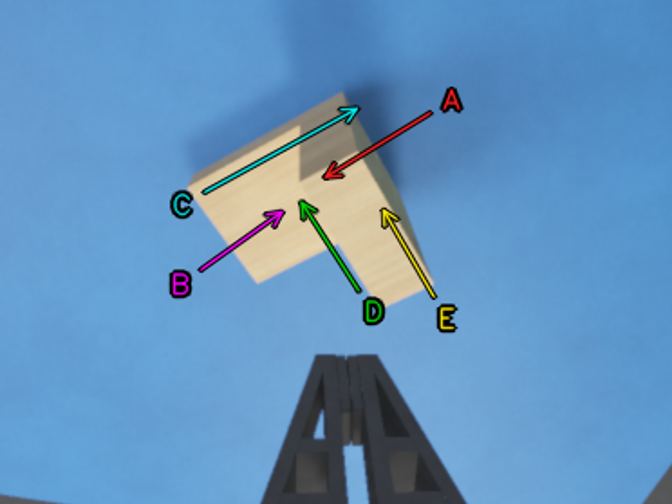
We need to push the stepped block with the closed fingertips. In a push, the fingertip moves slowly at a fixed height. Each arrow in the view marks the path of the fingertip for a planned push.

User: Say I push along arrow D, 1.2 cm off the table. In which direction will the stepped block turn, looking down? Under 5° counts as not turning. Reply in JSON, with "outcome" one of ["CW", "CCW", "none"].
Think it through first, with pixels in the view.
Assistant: The push goes from [358, 290] to [301, 202].
In the view, it goes mostly up.
The center of mass is at [328, 195]. Projected to the push's height, it's at [326, 180].
The push's line passes left of the center of mass.
Pushing up, left of the center of mass, turns it clockwise.
Answer: {"outcome": "CW"}
